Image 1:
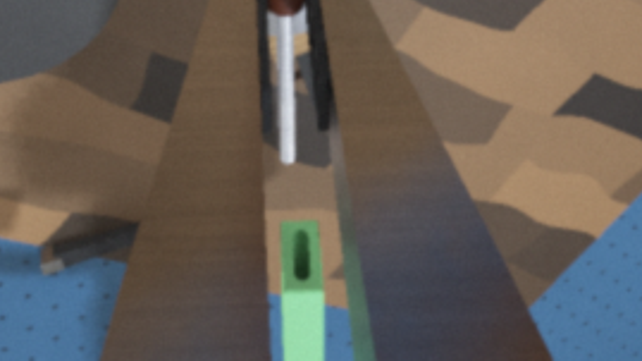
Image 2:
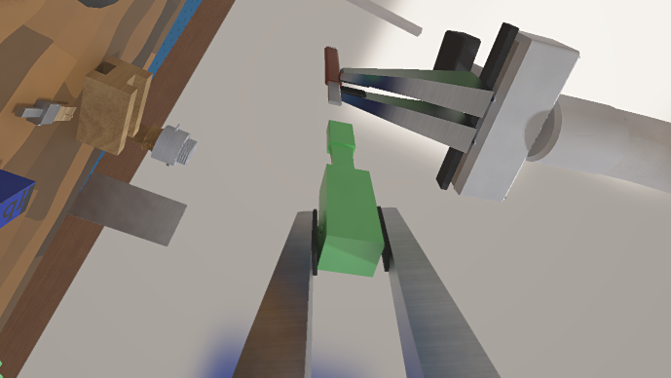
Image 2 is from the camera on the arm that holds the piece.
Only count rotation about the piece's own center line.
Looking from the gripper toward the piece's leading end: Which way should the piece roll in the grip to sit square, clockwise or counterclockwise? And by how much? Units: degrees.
15° counterclockwise
